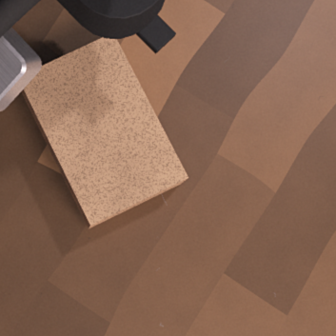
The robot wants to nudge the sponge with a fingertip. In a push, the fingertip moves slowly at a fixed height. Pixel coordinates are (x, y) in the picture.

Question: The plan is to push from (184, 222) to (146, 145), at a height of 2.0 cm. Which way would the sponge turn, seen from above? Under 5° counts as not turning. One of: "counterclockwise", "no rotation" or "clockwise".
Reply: counterclockwise
